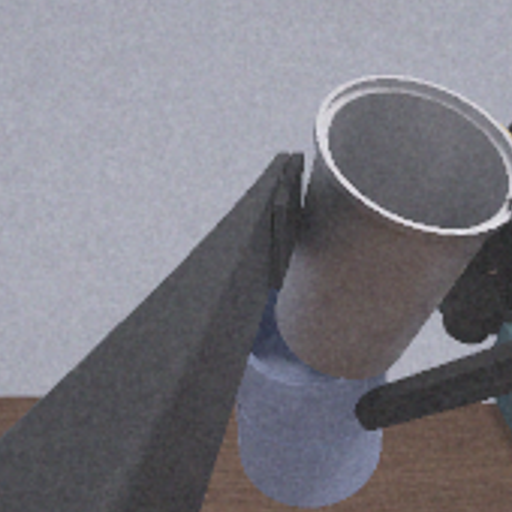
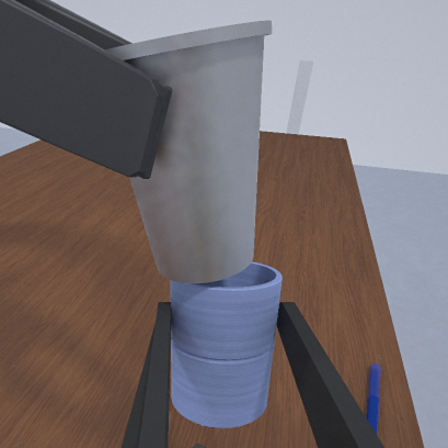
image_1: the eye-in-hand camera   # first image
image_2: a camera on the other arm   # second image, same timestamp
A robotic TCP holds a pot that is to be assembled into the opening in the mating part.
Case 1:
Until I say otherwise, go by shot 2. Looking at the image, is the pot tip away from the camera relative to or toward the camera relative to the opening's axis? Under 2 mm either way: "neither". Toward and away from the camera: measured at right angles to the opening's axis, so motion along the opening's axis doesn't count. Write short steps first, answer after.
Shot 2: tip at (204, 259), opening at (225, 272)
Shot 1: tip at (342, 320), opening at (311, 318)
Let g be the gap along the axis, d the offset away from shot 2's camera, and s the offset to the right in shot 2
s ≈ -6.5 mm
In shot 2 it looks 3.5 mm out along the axis: 0.97 g + 0.26 d + 0.01 s = 3.5
In shot 1 it looks 6.3 mm across the axis (right is positive): -0.93 d - 0.36 s = 6.3
Solving: g = 4.8 mm, d = -4.3 mm
Answer: Toward

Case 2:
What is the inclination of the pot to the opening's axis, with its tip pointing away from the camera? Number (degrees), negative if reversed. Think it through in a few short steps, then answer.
If it were straight, the pot would be seen about 77° from end-on
It's seen about 64° from end-on
Its back end leans 77 - 64 = 13° toward the camera, so its tip points away from the camera
Answer: 13

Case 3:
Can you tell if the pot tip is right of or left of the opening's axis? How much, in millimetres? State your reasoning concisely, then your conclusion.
Tip at (204, 259), opening at (225, 272)
Gap along the axis ≈ 4.9 mm
Pushed straight in, it lands at (204, 275)
Its miss has a component of 21.4 px left
Scale that way ≈ 3.28 px/mm
Offset = 21.4 / 3.28 = 6.5 mm
Answer: 6.5 mm left

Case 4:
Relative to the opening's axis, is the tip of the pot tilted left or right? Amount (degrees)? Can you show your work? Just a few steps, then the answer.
Tip at (204, 259)
50 mm back along its center line: (177, 44)
If it were straight, that would be at (210, 49)
The difference has a component of 30.1 px left
At about 4.44 px/mm, that's 30.1 / 4.44 = 6.8 mm
Its back end leans asin(6.8 / 50) = 8° that way, so its tip points right
Answer: 8 deg right

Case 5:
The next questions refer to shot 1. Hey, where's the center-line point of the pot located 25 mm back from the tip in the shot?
(379, 243)

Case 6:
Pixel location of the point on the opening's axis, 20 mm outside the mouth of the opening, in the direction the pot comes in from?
(312, 253)

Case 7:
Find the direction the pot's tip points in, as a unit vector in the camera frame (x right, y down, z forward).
[-0.31, 0.70, 0.64]

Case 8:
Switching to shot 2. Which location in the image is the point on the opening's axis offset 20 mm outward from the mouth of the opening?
(229, 203)

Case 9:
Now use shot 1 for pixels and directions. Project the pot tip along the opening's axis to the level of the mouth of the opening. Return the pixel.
(341, 335)

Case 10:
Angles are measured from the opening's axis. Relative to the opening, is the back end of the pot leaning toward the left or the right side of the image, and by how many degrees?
Toward the right side, 15 degrees

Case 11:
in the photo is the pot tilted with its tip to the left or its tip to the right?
left
